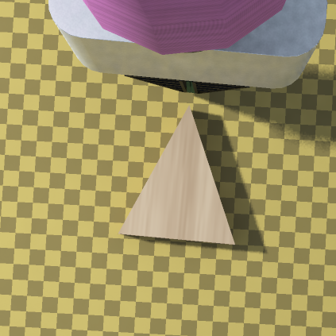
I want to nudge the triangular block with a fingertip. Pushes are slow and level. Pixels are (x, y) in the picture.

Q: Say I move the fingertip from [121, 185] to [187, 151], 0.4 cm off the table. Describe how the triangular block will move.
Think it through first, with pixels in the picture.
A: In the picture, it goes mostly right.
The center of mass is at [181, 195].
The push's line passes above the center of mass.
Pushing right, above the center of mass, turns it clockwise.
Answer: It slides, and turns clockwise by about 20° (seen from above).
